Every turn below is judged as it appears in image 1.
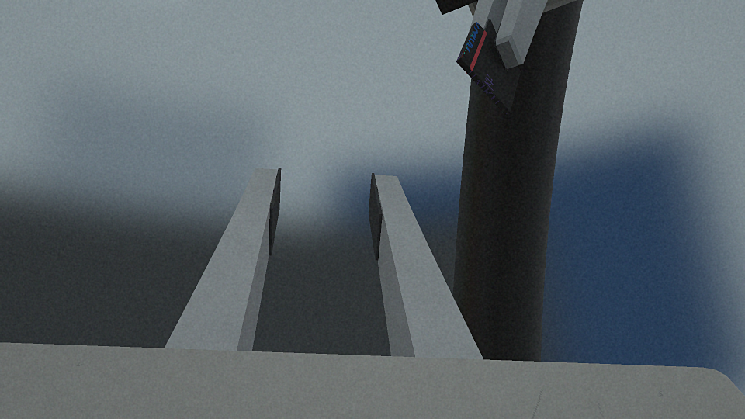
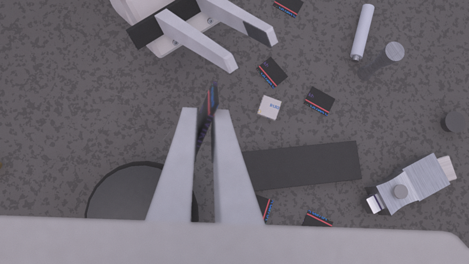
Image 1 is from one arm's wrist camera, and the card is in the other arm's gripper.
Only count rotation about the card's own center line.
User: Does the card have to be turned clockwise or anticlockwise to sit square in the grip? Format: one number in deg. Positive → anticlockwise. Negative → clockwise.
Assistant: -19
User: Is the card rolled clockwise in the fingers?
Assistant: no
